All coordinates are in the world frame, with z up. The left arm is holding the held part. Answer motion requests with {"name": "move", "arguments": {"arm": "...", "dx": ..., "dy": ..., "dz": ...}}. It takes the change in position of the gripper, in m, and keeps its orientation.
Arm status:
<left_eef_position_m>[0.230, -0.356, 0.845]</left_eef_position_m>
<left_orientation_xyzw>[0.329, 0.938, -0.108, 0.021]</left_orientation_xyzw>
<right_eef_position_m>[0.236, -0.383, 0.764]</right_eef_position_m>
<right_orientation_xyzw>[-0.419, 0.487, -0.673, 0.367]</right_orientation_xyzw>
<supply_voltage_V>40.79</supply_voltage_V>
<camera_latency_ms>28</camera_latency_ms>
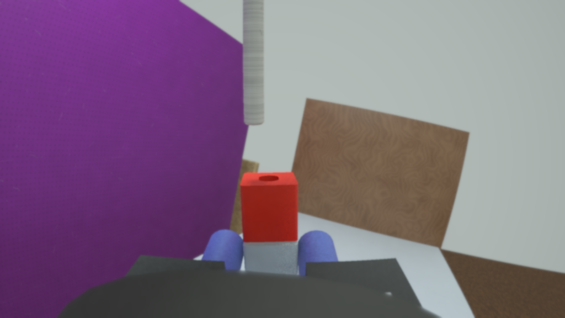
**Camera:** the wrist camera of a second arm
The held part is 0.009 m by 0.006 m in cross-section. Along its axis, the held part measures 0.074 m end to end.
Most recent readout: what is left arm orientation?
[0.329, 0.938, -0.108, 0.021]
